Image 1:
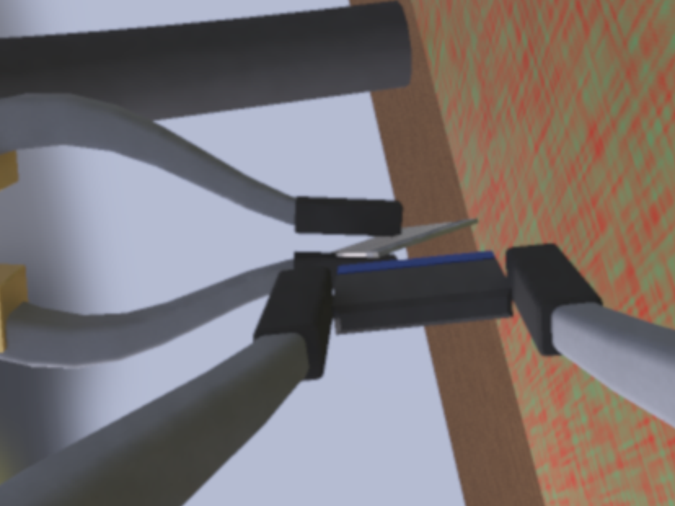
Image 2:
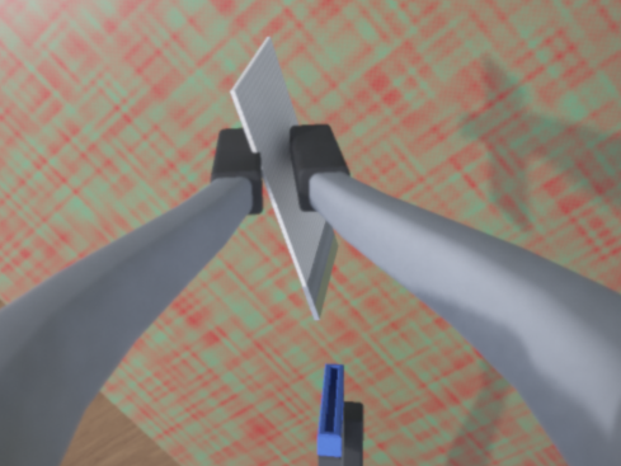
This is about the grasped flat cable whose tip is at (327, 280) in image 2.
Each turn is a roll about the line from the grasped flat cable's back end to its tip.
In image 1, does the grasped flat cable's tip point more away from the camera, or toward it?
toward

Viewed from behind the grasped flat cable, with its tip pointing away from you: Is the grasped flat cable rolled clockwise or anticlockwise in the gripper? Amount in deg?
17.5° clockwise

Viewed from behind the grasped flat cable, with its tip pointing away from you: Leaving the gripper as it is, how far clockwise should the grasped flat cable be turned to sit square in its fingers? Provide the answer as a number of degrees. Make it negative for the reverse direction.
-17.5

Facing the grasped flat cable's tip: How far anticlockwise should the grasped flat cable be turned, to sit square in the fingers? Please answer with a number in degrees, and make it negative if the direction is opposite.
-17.5

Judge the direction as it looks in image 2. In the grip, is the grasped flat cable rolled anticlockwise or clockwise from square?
clockwise
